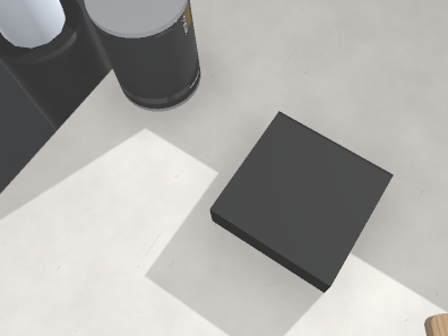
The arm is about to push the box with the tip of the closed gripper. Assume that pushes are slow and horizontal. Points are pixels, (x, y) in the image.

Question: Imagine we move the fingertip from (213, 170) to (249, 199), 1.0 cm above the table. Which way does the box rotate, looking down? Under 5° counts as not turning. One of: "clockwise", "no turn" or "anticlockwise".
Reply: anticlockwise
